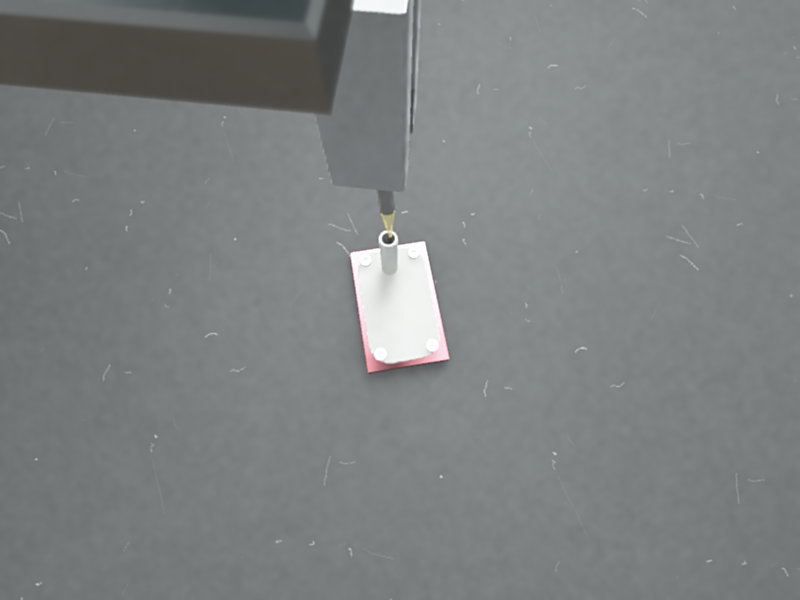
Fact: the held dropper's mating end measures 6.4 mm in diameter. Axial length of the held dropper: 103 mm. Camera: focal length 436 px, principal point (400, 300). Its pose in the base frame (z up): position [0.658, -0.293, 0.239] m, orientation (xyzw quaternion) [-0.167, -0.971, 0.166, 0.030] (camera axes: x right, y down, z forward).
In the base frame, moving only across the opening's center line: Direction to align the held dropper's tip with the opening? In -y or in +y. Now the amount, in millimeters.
-y, 3.4 mm

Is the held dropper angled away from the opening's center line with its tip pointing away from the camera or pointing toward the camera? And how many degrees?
away, 8°

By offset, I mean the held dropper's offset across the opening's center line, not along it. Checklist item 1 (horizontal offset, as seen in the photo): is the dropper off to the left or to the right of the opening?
Right

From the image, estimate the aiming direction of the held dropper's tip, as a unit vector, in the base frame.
[-0.06, -0.12, -0.99]

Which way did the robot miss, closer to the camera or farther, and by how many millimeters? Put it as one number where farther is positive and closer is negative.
-3.2 mm

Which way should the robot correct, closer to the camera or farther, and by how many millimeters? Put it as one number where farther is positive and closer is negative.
+3.2 mm

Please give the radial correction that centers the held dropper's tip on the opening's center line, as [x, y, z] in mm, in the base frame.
[0.1, -3.4, 0.0]

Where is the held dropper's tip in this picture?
(390, 236)

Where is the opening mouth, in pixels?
(388, 238)

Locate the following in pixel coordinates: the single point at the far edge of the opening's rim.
(388, 232)

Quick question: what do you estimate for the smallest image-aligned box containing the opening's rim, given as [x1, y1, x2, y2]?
[381, 232, 395, 244]

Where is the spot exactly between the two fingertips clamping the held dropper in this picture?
(375, 141)

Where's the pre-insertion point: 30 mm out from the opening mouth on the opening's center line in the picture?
(386, 206)

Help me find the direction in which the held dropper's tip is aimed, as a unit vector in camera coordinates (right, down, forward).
[0.02, 0.21, 0.98]

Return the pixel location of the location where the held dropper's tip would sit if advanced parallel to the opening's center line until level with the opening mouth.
(390, 244)

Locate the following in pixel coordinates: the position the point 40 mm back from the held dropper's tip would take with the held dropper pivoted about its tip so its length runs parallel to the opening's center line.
(388, 188)

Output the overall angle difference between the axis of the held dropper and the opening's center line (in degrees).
8°
